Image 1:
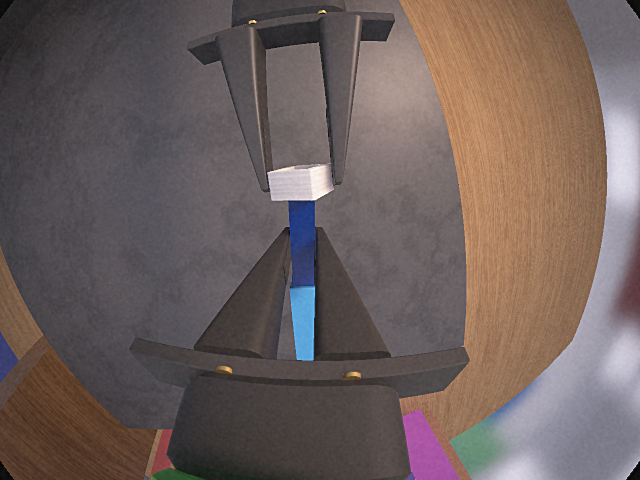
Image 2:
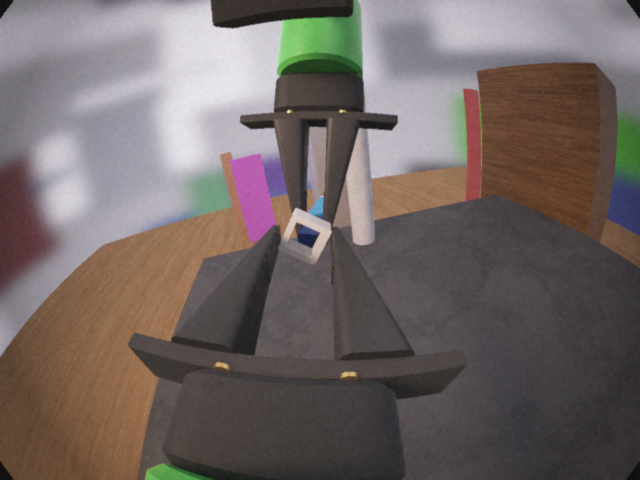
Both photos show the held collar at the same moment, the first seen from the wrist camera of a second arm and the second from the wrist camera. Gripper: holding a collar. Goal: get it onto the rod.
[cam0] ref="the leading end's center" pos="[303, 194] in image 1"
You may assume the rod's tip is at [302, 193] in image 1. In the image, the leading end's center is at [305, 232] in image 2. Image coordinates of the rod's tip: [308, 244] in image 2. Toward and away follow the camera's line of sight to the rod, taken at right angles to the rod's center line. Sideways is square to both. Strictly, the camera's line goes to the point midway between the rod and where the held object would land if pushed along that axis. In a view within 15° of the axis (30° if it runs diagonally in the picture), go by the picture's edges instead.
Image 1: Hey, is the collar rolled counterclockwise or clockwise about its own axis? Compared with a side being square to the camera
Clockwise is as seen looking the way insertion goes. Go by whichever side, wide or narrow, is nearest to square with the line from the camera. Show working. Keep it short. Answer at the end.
Across its leading end, its midline runs from [283, 195] to [325, 194]
Square to the camera, that would run from [279, 197] to [326, 192]
So it's rolled about 29° clockwise
So: clockwise
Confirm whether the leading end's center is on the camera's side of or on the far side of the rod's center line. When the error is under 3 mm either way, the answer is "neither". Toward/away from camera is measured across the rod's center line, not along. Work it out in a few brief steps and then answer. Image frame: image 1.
Image 1: leading end at [303, 194], rod at [302, 193]
Image 2: leading end at [305, 232], rod at [308, 244]
Let g be the gap along the axis, d the offset away from image 1's camera, and s the offset to the right in image 1
s ≈ 0.6 mm
In image 1 it looks -0.5 mm out along the axis: 0.97 g + 0.26 d = -0.5
In image 2 it looks -5.6 mm out along the axis: 0.36 g + 0.83 d + 0.43 s = -5.6
Solving: g = 1.6 mm, d = -7.7 mm
So: camera's side
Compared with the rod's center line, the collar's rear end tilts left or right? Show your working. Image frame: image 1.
Leading end at [303, 194]
10 mm back along its center line: [301, 173]
If it were straight, that would be at [303, 173]
The difference has a component of 2.0 px left
At about 2.23 px/mm, that's 2.0 / 2.23 = 0.9 mm
Its rear end leans asin(0.9 / 10) = 5° that way, so its leading end points right
So: left
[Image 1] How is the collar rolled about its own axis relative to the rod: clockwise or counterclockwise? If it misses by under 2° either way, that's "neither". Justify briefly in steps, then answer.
Across its leading end, its midline runs from [283, 195] to [325, 194]
Matched to the rod, that would run from [280, 197] to [327, 192]
So it's rolled about 24° clockwise
So: clockwise
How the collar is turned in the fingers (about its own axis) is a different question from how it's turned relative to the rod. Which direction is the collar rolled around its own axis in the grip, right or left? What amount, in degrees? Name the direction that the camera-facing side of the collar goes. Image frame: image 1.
left, 24°
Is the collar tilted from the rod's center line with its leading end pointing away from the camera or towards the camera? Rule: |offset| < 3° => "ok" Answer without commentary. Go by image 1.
towards
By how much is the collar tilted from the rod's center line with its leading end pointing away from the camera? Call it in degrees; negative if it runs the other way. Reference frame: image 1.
-4
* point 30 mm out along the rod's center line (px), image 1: [300, 132]
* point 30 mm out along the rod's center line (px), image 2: [298, 264]
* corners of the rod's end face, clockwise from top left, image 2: [297, 233], [318, 234], [318, 254], [297, 253]
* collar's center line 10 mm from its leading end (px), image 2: [304, 238]
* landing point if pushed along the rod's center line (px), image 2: [306, 231]
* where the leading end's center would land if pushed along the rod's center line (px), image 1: [303, 198]
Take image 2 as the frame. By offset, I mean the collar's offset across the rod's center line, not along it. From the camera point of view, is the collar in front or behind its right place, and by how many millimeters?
In front, 6.4 mm
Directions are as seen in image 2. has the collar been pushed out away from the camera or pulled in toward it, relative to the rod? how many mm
pulled in toward the camera, 6.4 mm
